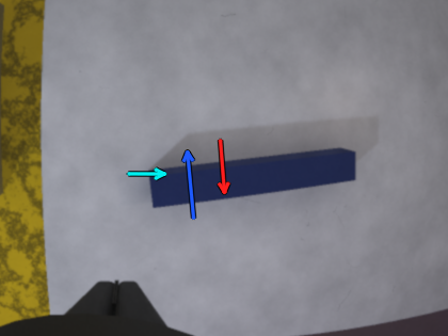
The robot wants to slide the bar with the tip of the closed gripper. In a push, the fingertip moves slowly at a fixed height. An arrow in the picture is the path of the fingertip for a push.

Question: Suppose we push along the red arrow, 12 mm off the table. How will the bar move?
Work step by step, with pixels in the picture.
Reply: The push goes from [220, 140] to [224, 192].
In the picture, it goes mostly down.
The center of mass is at [257, 175].
The push's line passes left of the center of mass.
Pushing down, left of the center of mass, turns it counterclockwise.
Answer: It slides, and turns counterclockwise by about 20° (seen from above).
